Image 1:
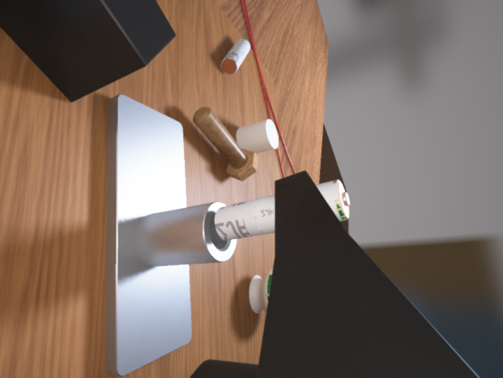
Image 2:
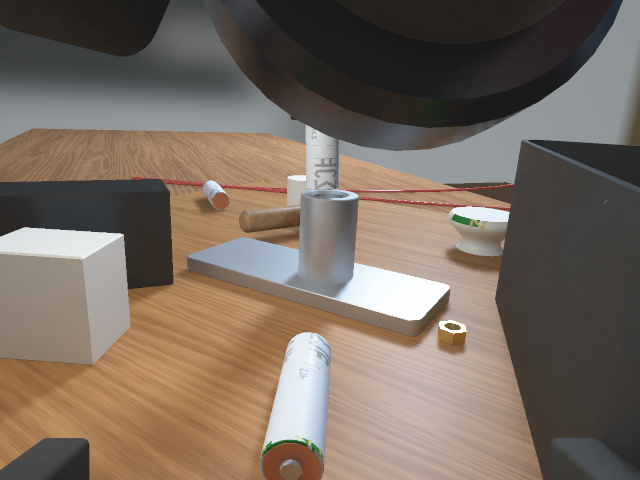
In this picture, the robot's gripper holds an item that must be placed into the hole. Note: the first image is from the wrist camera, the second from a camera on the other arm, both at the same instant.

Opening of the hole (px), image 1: (221, 231)
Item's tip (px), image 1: (223, 223)
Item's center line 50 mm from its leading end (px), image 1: (343, 199)
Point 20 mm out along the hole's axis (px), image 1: (263, 226)
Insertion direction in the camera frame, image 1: [-0.88, 0.17, 0.44]
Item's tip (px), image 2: (322, 187)
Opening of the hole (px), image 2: (330, 194)
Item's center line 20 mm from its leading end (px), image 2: (322, 141)
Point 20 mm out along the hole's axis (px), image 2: (332, 148)
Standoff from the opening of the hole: 3 mm
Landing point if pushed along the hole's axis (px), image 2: (322, 193)
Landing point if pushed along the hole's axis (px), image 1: (218, 224)
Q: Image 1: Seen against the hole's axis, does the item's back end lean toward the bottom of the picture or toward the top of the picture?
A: Up
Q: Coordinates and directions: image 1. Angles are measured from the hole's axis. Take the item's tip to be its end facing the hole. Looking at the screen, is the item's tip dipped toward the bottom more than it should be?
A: Yes
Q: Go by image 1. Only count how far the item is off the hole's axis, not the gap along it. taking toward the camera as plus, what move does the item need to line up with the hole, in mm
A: -2 mm
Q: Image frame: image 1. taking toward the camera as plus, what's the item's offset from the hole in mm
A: +2 mm
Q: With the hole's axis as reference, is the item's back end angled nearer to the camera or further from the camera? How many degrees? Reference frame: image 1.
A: 0 deg
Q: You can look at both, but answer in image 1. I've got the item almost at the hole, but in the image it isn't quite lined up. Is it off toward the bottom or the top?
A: top
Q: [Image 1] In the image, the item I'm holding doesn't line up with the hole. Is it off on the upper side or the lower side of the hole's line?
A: upper
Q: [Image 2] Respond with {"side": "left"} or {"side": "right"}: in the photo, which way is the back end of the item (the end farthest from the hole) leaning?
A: {"side": "left"}
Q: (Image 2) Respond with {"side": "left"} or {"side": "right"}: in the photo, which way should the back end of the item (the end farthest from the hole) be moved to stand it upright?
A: {"side": "right"}
